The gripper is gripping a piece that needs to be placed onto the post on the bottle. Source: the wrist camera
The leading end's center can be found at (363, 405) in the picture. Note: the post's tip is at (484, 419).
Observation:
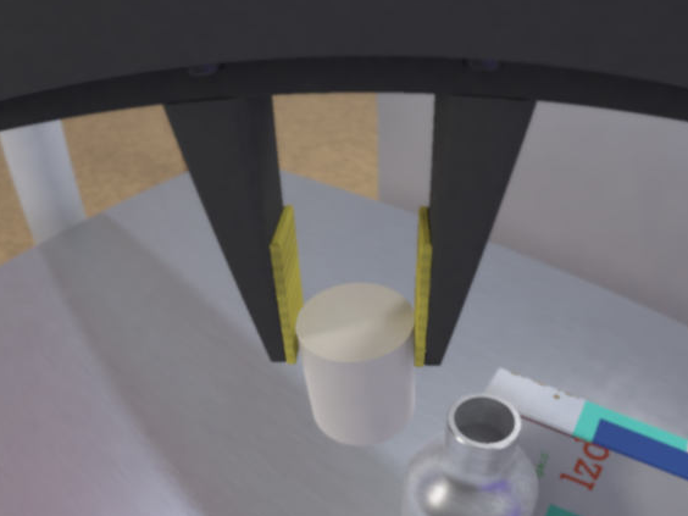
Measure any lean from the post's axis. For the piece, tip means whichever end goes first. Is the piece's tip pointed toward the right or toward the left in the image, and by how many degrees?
Toward the right, 1.9°
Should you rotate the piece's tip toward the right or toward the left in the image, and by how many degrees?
Toward the left, 1.9°
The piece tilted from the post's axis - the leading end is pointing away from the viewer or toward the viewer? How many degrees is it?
away, 3.7°
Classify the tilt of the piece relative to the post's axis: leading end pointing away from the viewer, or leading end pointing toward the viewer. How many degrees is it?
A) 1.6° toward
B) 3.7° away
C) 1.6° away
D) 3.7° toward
B
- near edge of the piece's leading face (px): (356, 446)
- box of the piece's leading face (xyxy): [313, 368, 414, 446]
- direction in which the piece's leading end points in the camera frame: [0.06, 0.71, 0.70]
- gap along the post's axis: 3.7 mm
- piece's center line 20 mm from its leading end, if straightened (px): (360, 331)
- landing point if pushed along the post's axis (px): (364, 416)
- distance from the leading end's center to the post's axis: 26.1 mm
